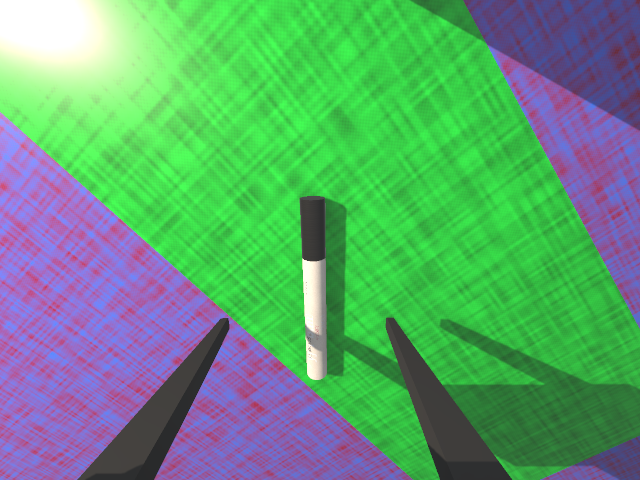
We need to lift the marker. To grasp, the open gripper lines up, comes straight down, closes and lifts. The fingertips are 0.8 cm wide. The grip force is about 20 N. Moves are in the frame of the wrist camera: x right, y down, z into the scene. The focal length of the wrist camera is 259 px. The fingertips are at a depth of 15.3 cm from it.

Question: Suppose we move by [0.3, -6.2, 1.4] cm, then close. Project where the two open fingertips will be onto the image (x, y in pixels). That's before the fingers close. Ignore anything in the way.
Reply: [241, 220] and [385, 219]

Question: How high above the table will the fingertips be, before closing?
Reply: 0.9 cm

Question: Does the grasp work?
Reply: Yes

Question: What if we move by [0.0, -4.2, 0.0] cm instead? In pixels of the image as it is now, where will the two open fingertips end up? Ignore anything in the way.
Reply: [229, 252] and [385, 251]

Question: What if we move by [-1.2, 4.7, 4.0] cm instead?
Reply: [231, 368] and [356, 367]

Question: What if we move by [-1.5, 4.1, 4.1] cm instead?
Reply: [228, 360] and [352, 359]
